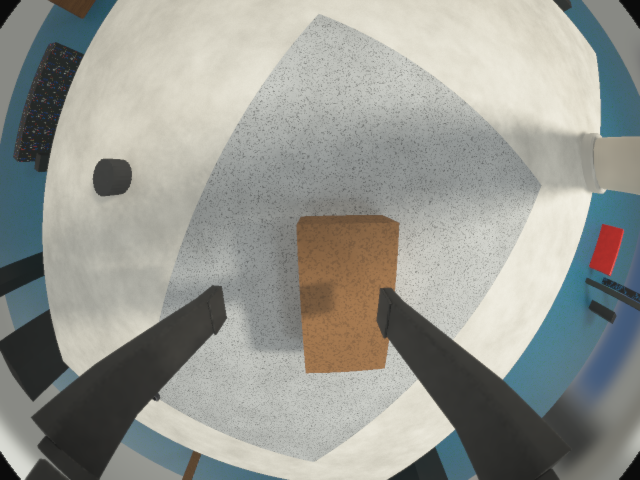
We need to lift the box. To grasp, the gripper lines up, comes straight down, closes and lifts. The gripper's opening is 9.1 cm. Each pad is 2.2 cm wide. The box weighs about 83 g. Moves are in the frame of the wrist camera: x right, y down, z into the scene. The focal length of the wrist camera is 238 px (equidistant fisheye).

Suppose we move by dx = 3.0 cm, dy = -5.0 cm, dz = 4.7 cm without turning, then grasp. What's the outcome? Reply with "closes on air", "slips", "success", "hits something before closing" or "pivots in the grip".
success
